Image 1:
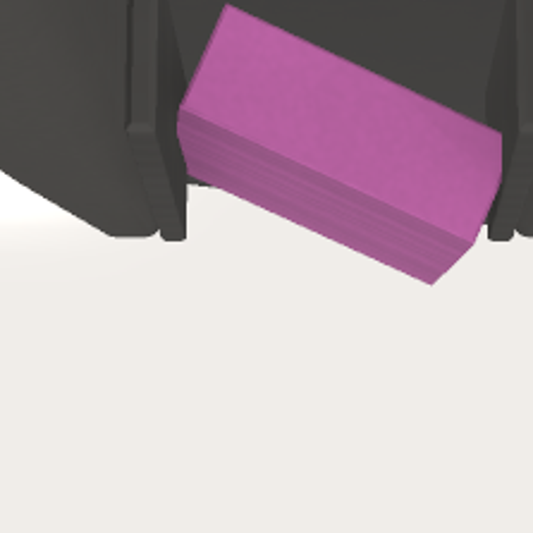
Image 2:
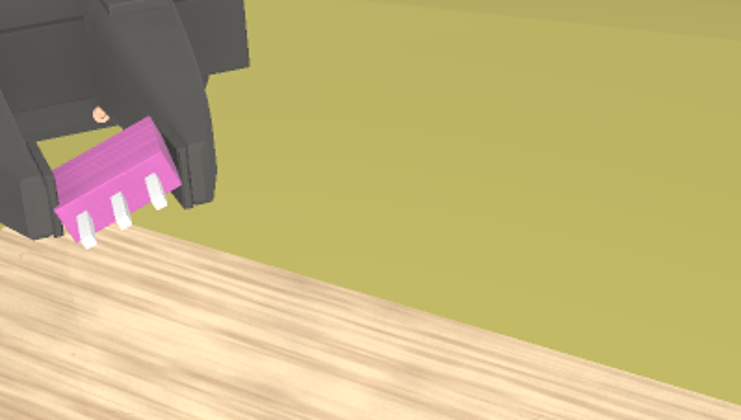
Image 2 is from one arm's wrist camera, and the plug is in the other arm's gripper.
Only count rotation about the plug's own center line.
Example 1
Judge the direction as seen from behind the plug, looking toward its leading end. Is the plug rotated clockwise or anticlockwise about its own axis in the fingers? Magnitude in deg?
23° clockwise
